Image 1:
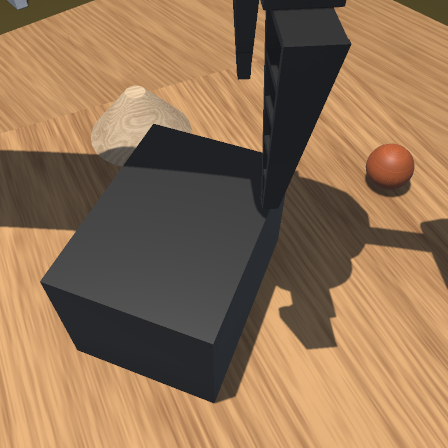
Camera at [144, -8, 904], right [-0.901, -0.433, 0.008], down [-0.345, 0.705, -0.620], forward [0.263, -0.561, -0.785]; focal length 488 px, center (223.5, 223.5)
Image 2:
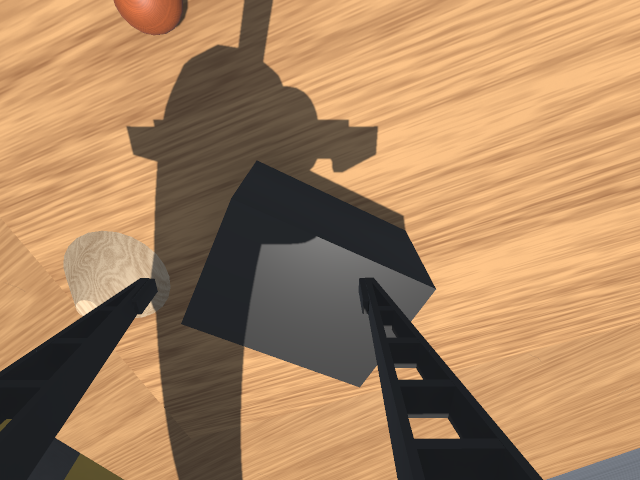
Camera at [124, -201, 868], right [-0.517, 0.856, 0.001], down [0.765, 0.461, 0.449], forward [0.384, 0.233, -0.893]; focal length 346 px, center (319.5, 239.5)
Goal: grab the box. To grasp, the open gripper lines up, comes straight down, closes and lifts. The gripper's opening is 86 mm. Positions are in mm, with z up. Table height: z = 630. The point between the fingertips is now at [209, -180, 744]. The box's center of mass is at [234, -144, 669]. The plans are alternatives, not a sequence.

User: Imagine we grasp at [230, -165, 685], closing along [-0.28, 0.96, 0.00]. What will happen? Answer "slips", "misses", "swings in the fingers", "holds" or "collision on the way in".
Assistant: collision on the way in

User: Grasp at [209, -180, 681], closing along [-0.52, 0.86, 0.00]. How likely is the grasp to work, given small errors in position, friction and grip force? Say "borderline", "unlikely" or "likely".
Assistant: unlikely
